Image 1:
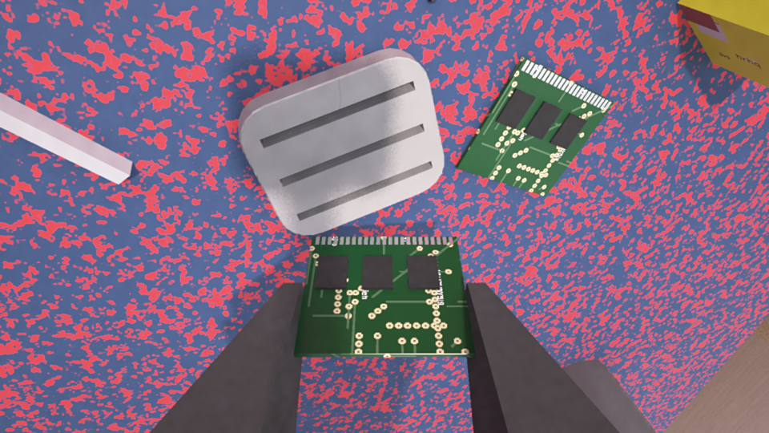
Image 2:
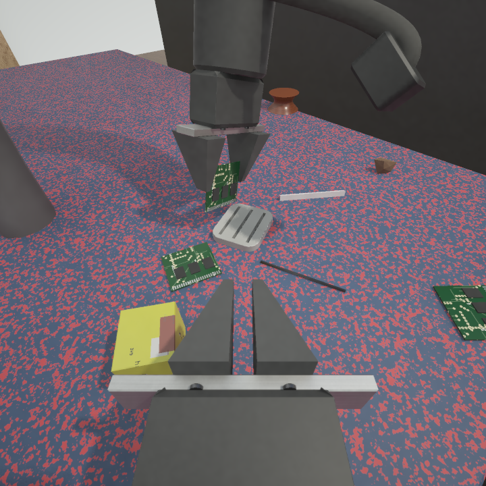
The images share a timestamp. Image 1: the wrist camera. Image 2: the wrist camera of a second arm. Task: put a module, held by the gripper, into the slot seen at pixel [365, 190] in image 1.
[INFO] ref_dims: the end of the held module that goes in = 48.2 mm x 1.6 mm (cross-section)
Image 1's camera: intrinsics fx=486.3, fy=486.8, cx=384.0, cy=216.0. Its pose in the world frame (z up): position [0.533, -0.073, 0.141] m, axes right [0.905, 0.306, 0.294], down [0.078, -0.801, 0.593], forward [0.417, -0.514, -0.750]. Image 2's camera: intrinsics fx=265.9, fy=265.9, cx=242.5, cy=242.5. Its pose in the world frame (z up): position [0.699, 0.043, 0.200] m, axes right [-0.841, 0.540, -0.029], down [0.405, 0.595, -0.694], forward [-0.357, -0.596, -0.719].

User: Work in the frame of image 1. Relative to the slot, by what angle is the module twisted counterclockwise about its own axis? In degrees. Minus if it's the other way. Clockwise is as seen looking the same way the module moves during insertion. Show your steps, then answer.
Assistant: Across its leading end, its midline runs from [313, 237] to [455, 237]
Matched to the slot, that would run from [317, 249] to [454, 225]
So it's rolled about 14° clockwise
So: -14
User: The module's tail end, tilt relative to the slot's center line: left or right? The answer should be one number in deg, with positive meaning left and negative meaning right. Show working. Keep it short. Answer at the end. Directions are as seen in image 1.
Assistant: Leading end at [384, 237]
30 mm back along its center line: [384, 310]
If it were straight, that would be at [415, 303]
The difference has a component of 30.9 px left
At about 3.47 px/mm, that's 30.9 / 3.47 = 8.9 mm
Its tail end leans asin(8.9 / 30) = 17° that way, so its leading end points right
So: 17
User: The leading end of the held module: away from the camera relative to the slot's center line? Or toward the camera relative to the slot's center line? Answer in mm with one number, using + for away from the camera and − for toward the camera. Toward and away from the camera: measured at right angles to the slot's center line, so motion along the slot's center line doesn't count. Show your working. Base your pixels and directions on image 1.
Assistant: Image 1: leading end at [384, 237], slot at [365, 190]
Image 2: leading end at [221, 206], slot at [230, 219]
Let g be the gap along the axis, d the offset away from image 1's camera, and s the offset to the right in image 1
s ≈ -1.1 mm
In image 1 it looks 16.9 mm out along the axis: 0.61 g + 0.79 d = 16.9
In image 2 it looks -8.2 mm across the axis (right is positive): -0.91 d - 0.42 s = -8.2
Solving: g = 15.4 mm, d = 9.5 mm
So: 9.5
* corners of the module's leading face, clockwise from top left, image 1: [313, 236], [455, 236], [454, 239], [314, 239]
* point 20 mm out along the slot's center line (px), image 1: [382, 226]
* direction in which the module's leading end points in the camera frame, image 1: [0.00, -0.67, 0.75]
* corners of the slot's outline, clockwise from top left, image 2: [238, 206], [240, 206], [221, 234], [218, 233]
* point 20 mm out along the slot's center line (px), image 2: [229, 205]
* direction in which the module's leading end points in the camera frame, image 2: [-0.11, 0.86, 0.50]
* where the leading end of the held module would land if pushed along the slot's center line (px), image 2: [222, 217]
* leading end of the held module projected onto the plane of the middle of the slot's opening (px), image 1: [371, 211]
